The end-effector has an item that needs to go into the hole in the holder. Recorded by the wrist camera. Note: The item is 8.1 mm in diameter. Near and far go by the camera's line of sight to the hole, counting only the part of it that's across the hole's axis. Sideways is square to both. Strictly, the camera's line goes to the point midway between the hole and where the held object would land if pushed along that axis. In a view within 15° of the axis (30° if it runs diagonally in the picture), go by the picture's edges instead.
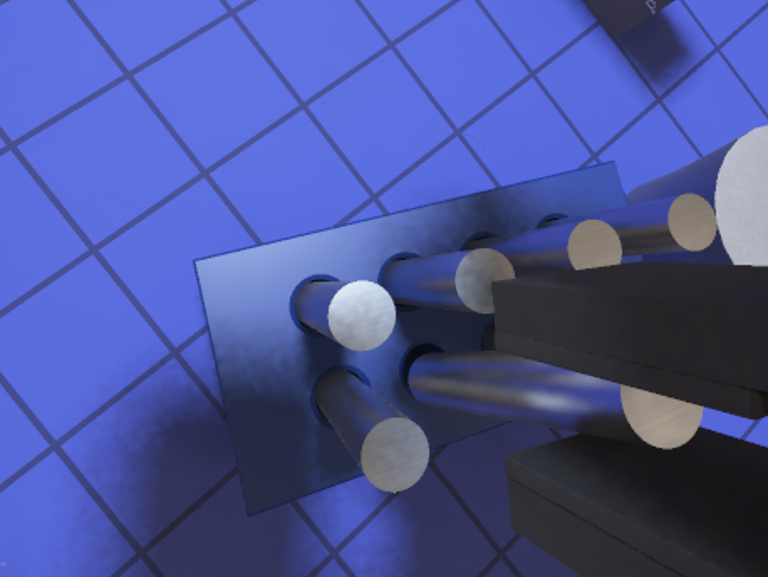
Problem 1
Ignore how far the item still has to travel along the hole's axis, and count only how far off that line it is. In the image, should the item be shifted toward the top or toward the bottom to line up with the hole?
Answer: Toward the top
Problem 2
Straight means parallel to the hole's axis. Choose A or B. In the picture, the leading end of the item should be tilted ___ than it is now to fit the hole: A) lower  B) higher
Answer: B
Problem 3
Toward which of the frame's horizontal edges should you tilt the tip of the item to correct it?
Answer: Toward the top edge
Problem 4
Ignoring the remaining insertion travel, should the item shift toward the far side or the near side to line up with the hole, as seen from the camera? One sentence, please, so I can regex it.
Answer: It should shift toward the far side.
